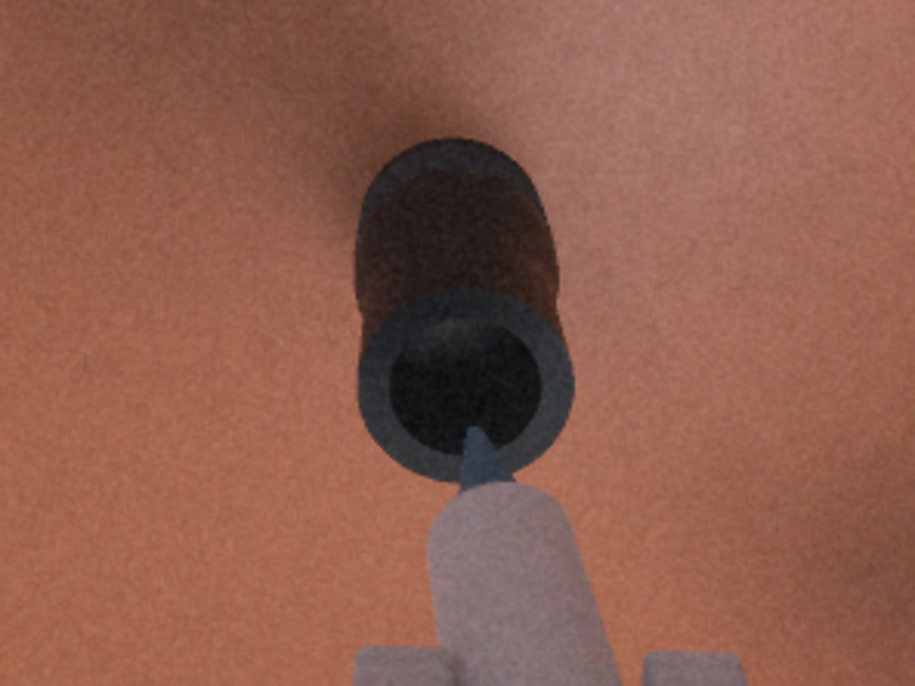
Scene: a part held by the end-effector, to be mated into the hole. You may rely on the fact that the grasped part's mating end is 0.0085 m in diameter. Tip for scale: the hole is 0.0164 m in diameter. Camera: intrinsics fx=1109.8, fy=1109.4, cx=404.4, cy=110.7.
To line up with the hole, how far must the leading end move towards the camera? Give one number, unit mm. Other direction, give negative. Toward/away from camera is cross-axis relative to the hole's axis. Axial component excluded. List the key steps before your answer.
Leading end at (474, 433), hole at (465, 388)
Gap along the axis ≈ 4.4 mm
Pushed straight in, it lands at (472, 410)
Its miss has a component of 22.7 px farther from the camera
Scale that way ≈ 8.33 px/mm
Offset = 22.7 / 8.33 = 2.7 mm
So: +2.7
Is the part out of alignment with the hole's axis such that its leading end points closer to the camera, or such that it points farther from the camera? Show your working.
If it were straight, the part would be seen about 32° from end-on
It's seen about 35° from end-on
Its back end leans 35 - 32 = 3° farther from the camera, so its leading end points closer to the camera
So: closer
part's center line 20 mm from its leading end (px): (505, 567)
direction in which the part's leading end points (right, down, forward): [-0.07, -0.31, 0.95]
